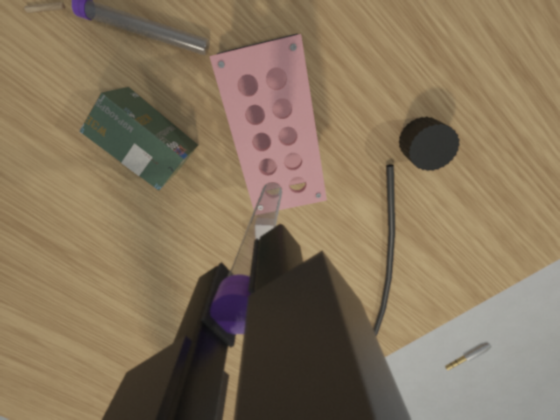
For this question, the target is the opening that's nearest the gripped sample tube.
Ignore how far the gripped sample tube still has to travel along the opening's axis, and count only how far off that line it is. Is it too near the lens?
Yes
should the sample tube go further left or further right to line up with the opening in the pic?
further left
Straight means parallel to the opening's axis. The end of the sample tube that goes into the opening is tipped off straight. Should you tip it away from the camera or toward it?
toward
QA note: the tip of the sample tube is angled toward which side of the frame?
Right
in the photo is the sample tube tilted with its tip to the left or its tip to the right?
right
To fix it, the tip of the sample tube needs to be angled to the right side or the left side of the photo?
It needs to be angled to the left side.
